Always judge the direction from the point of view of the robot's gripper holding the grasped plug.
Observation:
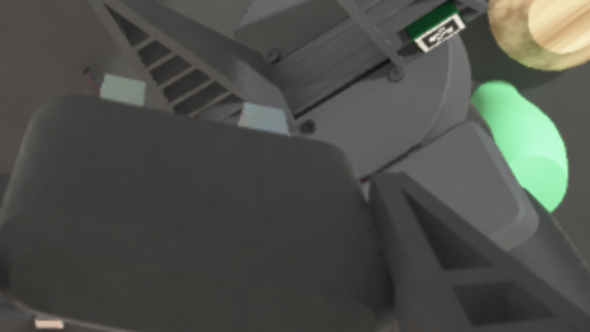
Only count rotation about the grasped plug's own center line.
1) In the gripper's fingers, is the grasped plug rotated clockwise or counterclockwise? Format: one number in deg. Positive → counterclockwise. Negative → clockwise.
-13

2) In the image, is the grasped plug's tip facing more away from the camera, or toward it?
Away
